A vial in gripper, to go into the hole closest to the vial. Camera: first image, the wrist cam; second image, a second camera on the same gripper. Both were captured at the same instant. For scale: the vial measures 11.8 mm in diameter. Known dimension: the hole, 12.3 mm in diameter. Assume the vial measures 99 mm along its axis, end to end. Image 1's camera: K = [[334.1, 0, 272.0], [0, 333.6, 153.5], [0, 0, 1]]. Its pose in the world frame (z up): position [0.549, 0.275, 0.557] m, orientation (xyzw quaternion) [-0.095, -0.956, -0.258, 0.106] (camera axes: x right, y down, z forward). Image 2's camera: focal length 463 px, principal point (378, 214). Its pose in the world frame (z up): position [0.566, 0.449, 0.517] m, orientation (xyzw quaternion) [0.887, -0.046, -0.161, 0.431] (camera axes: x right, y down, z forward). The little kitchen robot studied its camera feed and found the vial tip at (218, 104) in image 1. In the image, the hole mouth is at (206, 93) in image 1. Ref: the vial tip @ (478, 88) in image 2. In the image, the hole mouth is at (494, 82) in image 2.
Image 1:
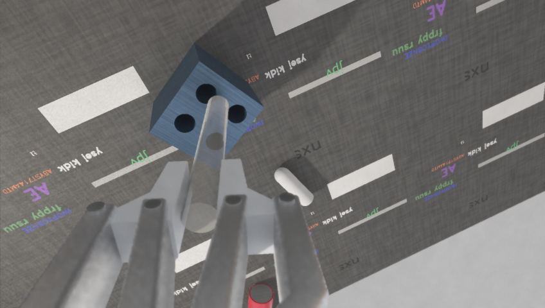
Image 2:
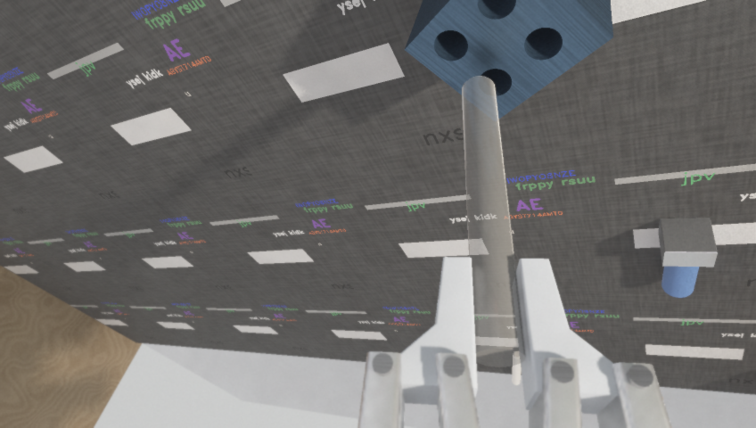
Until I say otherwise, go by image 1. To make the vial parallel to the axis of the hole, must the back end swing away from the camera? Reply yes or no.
yes
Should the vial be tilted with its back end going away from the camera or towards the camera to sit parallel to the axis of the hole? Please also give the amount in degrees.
away, 2°
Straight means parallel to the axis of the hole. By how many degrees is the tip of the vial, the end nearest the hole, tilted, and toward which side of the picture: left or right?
9° to the right
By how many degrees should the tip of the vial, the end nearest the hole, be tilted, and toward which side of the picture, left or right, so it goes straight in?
9° to the left
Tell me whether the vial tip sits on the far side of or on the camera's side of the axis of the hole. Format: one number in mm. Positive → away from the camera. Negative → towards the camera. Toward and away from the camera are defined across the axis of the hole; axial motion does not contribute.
5
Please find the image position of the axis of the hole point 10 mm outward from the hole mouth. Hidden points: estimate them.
(208, 99)
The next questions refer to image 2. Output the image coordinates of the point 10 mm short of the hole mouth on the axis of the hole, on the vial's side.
(492, 99)
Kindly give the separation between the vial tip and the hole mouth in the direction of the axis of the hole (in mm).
9 mm
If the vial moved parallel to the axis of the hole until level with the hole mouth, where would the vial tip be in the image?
(481, 72)
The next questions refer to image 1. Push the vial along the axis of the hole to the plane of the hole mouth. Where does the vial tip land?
(216, 99)
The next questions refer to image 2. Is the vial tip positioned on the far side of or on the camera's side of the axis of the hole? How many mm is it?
camera's side, 4 mm
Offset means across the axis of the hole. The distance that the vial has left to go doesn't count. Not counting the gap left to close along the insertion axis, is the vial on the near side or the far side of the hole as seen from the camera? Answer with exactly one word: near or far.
near
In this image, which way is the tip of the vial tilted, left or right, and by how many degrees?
Left, 10 degrees
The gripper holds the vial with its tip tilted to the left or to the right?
The tip is tilted to the left.
